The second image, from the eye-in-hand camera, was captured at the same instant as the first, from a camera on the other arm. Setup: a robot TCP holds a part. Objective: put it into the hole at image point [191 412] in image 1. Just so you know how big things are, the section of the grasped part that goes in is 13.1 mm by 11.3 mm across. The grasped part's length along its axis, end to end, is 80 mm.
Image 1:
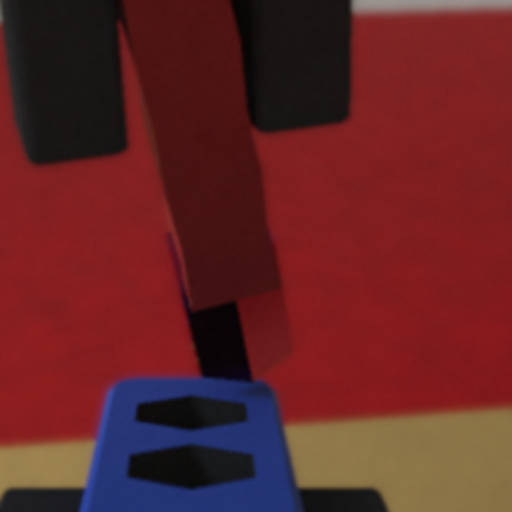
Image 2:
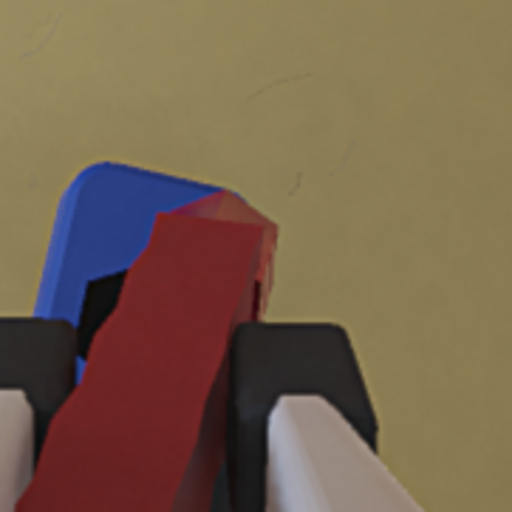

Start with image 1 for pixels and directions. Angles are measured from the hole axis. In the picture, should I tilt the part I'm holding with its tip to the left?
Yes
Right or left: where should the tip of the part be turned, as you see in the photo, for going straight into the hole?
left
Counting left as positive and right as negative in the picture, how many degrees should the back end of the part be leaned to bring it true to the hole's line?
-10°
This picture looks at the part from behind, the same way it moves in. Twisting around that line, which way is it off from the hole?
Counterclockwise.
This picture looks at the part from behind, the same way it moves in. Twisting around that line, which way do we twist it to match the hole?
Clockwise.
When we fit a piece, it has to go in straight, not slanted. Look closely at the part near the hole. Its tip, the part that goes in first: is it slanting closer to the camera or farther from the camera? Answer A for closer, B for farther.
B
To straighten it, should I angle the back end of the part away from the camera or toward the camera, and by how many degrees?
Away from the camera, 27 degrees
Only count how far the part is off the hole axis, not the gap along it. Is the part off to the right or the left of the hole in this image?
The right
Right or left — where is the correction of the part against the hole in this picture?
Left
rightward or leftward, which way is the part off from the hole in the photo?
rightward
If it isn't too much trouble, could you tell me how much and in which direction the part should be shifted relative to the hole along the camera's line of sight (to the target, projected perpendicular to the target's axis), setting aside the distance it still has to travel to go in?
10 mm toward the camera
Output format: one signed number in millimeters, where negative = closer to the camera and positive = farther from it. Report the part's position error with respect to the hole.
10
